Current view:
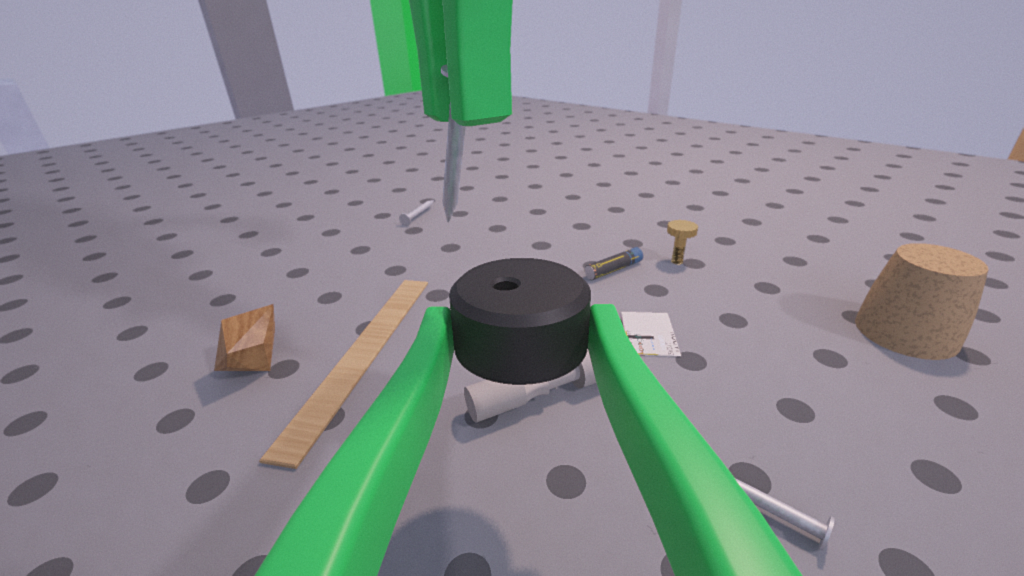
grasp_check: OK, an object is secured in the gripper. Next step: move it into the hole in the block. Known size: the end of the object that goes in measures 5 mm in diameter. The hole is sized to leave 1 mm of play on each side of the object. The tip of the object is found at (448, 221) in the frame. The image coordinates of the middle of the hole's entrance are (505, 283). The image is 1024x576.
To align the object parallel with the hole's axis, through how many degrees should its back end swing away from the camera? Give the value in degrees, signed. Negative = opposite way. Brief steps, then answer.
If it were straight, the object would be seen about 71° from end-on
It's seen about 58° from end-on
Its back end leans 71 - 58 = 13° towards the camera, so its leading end points away from the camera
Answer: 13
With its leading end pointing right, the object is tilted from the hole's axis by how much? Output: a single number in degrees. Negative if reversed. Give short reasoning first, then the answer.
Leading end at (448, 221)
30 mm back along its center line: (456, 133)
If it were straight, that would be at (439, 126)
The difference has a component of 16.7 px right
At about 3.42 px/mm, that's 16.7 / 3.42 = 4.9 mm
Its back end leans asin(4.9 / 30) = 9° that way, so its leading end points left
Answer: -9
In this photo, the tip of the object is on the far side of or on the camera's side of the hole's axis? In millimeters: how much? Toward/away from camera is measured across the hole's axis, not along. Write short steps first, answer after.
Leading end at (448, 221), hole at (505, 283)
Gap along the axis ≈ 10.0 mm
Pushed straight in, it lands at (450, 249)
Its miss has a component of 36.6 px away from the camera
Scale that way ≈ 1.31 px/mm
Offset = 36.6 / 1.31 = 27.9 mm
Answer: 27.9 mm to the far side
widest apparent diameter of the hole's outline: 24 px
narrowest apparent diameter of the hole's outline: 11 px
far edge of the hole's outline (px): (504, 278)
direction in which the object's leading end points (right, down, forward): [-0.16, 0.76, 0.62]
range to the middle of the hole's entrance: 13.6 cm
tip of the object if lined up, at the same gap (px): (504, 251)
